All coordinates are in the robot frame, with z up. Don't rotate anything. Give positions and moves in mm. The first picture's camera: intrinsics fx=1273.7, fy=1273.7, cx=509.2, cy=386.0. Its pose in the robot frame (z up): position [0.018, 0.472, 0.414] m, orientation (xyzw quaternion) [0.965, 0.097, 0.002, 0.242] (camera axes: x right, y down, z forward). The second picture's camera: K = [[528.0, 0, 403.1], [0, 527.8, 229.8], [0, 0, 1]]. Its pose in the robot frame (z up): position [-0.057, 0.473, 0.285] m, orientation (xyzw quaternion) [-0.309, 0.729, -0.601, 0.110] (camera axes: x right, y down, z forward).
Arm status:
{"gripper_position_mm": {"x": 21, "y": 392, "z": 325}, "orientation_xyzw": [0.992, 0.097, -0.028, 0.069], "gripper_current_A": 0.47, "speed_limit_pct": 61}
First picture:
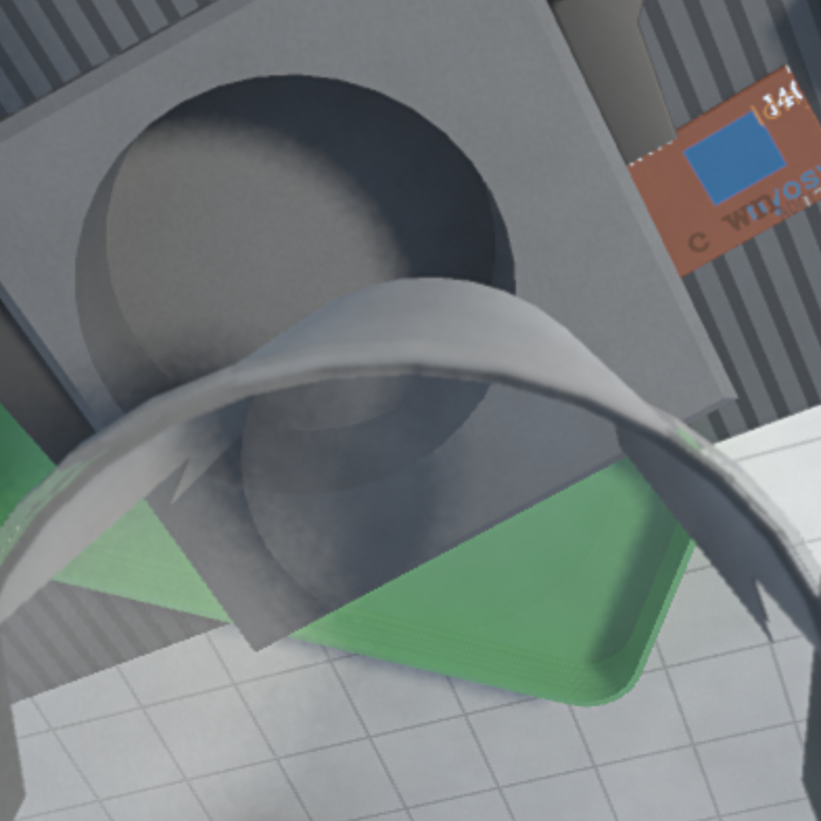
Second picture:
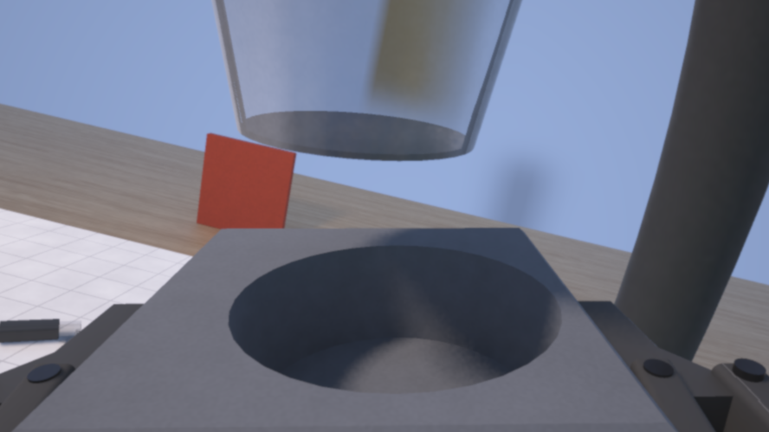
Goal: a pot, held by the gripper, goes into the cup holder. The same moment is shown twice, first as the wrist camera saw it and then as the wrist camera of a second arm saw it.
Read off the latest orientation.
[0.992, 0.097, -0.028, 0.069]
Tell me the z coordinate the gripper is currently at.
325 mm
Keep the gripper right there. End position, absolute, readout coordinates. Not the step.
{"x": 21, "y": 392, "z": 325}
